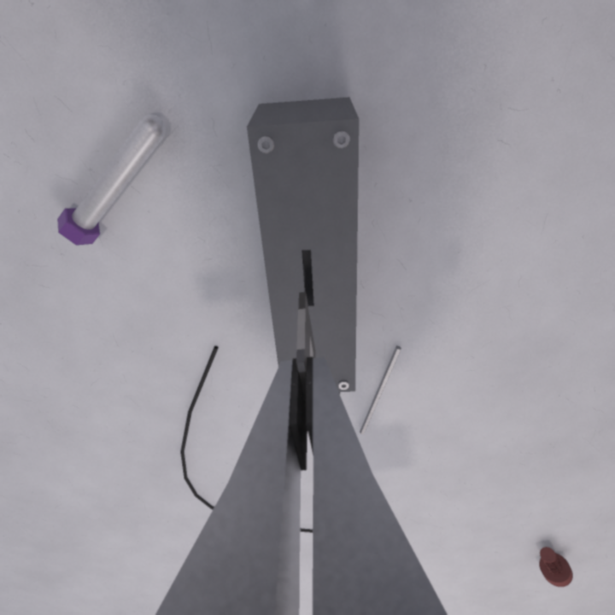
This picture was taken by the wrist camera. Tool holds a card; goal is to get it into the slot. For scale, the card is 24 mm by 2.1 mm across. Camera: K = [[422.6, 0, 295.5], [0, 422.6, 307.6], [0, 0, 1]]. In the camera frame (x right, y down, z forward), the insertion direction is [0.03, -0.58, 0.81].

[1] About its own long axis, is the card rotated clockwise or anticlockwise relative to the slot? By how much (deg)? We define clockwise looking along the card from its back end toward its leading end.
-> 5° anticlockwise
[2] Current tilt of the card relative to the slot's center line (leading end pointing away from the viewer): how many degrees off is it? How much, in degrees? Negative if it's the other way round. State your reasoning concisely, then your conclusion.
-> If it were straight, the card would be seen about 37° from end-on
It's seen about 37° from end-on
Its back end leans 37 - 37 = 0°
Answer: 0
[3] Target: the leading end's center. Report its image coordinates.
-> (307, 322)
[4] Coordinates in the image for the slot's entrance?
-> (308, 279)
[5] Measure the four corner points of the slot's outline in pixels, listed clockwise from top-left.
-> (301, 250), (311, 249), (314, 306), (305, 306)
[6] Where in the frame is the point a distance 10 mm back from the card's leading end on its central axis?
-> (307, 341)
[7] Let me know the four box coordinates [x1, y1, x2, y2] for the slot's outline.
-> [301, 249, 314, 306]
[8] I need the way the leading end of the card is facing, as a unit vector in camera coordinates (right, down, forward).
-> [0.03, -0.58, 0.81]
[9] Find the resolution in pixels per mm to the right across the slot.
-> 2.6
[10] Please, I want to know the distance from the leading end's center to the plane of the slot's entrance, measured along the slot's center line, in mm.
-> 28.2
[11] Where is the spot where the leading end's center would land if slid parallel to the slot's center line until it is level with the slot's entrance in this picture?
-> (308, 277)
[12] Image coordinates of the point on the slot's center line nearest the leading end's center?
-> (307, 324)
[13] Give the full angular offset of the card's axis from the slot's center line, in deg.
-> 0
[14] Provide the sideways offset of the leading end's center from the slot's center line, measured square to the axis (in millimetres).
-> 1.0
